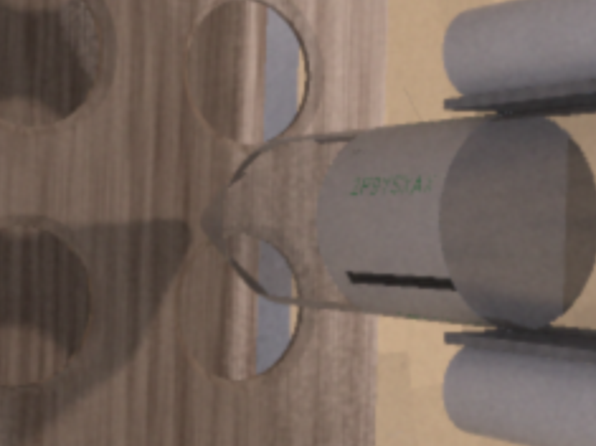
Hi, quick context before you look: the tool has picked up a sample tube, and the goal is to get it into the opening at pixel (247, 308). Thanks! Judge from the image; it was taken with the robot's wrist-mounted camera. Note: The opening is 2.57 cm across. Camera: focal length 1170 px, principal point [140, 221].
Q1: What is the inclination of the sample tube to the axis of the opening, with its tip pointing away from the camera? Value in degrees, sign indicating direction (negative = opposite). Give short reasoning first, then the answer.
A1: If it were straight, the sample tube would be seen about 31° from end-on
It's seen about 31° from end-on
Its back end leans 31 - 31 = 0°
Final answer: 0

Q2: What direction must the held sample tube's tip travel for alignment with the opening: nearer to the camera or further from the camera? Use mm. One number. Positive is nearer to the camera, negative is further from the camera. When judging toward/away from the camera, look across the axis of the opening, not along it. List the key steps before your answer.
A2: Tip at [216, 221], opening at [247, 308]
Gap along the axis ≈ 5.7 mm
Pushed straight in, it lands at [198, 221]
Its miss has a component of 54.2 px nearer to the camera
Scale that way ≈ 4.97 px/mm
Offset = 54.2 / 4.97 = 10.9 mm
Final answer: -10.9

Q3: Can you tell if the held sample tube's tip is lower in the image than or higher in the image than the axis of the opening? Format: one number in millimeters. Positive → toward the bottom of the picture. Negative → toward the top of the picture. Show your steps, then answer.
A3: Tip at [216, 221], opening at [247, 308]
Gap along the axis ≈ 5.7 mm
Pushed straight in, it lands at [198, 221]
Its miss has a component of 83.8 px toward the top of the picture
Scale that way ≈ 5.82 px/mm
Offset = 83.8 / 5.82 = 14.4 mm
Final answer: -14.4
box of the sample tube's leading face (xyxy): [199, 202, 232, 240]
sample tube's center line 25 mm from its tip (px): [304, 221]
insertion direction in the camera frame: [-0.46, 0.00, 0.89]
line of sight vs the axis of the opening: 33 degrees
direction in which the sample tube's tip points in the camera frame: [-0.46, 0.00, 0.89]
